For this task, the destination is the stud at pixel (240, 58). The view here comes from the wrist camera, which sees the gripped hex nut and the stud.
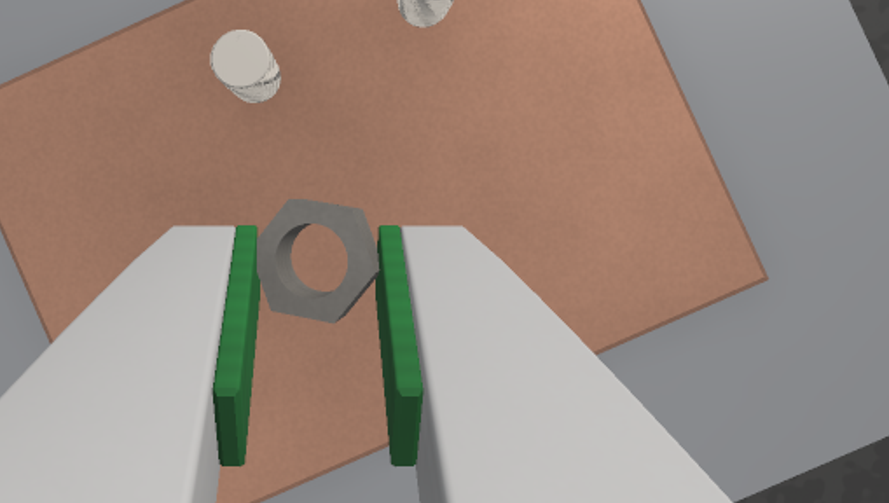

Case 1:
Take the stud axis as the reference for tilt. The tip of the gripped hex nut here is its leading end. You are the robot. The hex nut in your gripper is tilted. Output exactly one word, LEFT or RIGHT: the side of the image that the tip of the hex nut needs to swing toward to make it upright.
LEFT

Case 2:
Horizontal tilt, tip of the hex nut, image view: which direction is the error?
Right

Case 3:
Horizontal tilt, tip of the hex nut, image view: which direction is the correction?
Left

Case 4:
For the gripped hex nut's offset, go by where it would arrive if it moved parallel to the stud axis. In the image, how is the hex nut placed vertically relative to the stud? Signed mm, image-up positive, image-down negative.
-25.0 mm

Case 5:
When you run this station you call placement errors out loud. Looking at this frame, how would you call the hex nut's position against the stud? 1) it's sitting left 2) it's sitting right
2
